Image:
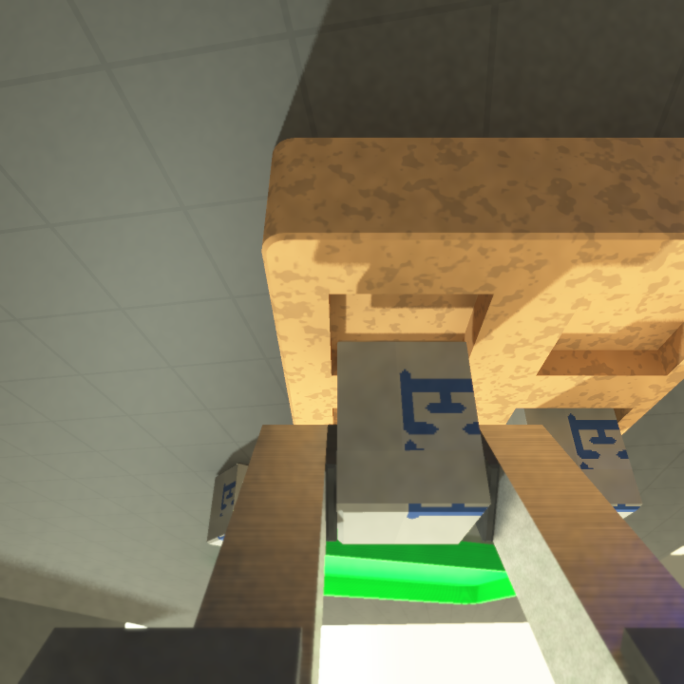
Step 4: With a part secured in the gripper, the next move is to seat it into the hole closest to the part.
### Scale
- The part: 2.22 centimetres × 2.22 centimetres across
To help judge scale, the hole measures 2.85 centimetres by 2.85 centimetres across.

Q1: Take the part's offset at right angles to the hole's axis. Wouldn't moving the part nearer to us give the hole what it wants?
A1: Yes
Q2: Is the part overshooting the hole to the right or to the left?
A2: left
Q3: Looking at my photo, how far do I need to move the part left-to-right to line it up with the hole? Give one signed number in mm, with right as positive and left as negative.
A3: +1.8 mm
